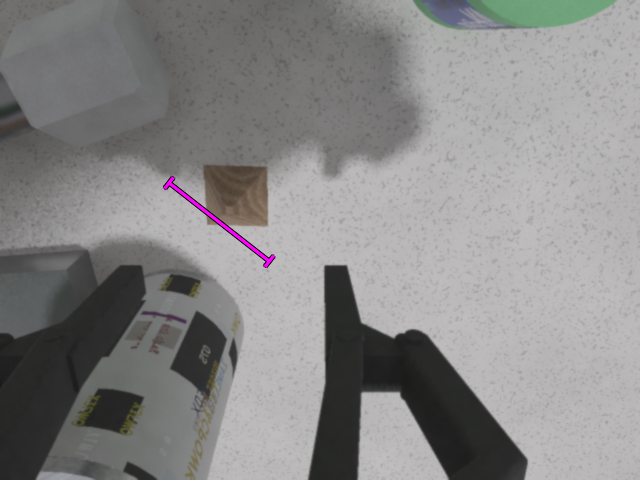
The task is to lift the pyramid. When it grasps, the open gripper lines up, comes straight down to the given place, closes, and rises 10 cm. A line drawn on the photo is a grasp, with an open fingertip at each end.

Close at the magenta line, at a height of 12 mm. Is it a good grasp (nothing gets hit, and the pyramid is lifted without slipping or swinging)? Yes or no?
No
